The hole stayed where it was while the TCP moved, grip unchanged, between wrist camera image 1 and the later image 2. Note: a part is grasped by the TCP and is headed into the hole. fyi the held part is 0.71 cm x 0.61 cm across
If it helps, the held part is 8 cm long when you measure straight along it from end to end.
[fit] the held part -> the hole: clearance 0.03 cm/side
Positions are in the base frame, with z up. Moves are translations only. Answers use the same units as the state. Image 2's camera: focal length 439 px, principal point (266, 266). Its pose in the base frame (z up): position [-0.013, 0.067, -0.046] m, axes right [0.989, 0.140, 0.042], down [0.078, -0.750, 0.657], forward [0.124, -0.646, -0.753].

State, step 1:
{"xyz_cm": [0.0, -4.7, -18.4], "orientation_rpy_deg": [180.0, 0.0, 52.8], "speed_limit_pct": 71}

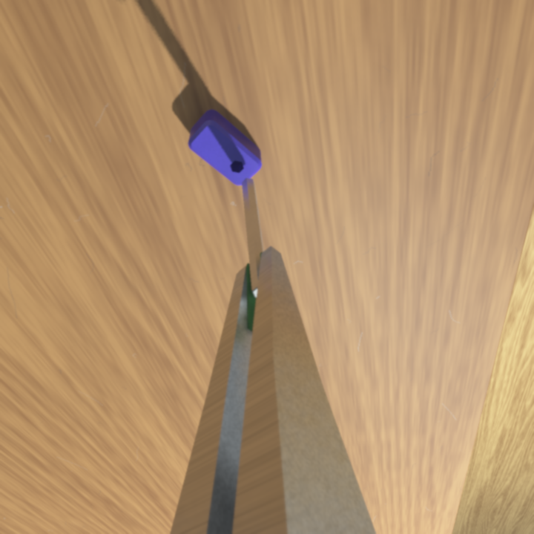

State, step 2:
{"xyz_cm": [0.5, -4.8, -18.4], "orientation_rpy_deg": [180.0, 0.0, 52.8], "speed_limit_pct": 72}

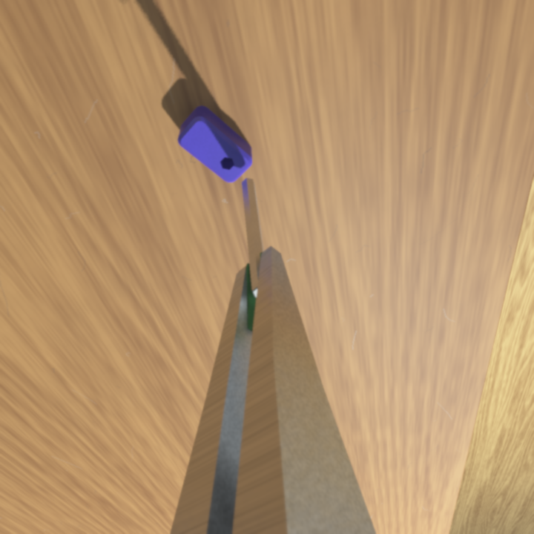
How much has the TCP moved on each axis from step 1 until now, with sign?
[0.5, -0.1, 0.0]

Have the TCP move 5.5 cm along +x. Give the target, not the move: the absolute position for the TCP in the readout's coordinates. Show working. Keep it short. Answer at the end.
Now at [0.5, -4.8, -18.4]
Move by [5.5, 0.0, 0.0]
x: 0.5 + 5.5 = 6.0
y: -4.8 + 0.0 = -4.8
z: -18.4 + 0.0 = -18.4
=> [6.0, -4.8, -18.4]
